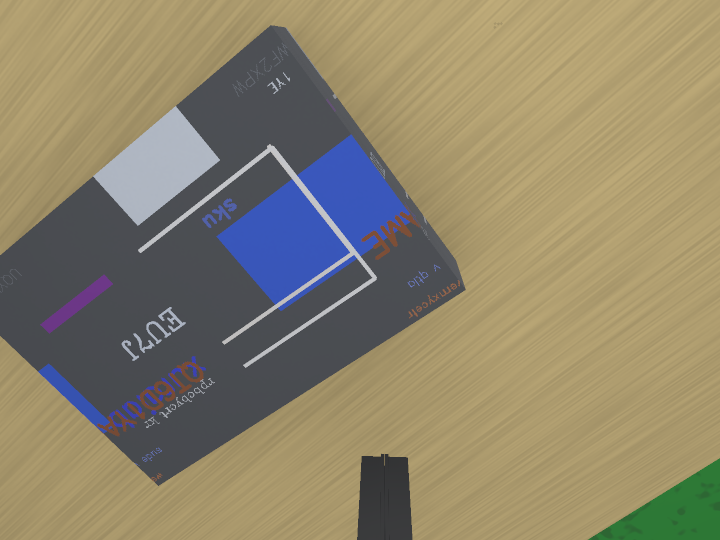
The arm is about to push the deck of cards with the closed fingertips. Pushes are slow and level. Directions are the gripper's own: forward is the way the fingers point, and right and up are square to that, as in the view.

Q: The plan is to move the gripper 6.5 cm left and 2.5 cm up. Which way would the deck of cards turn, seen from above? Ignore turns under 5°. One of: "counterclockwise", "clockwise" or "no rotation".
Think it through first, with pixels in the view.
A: The push goes from [384, 467] to [137, 382].
In the view, it goes mostly left.
The center of mass is at [216, 276].
The push's line passes below the center of mass.
Pushing left, below the center of mass, turns it clockwise.
Answer: clockwise
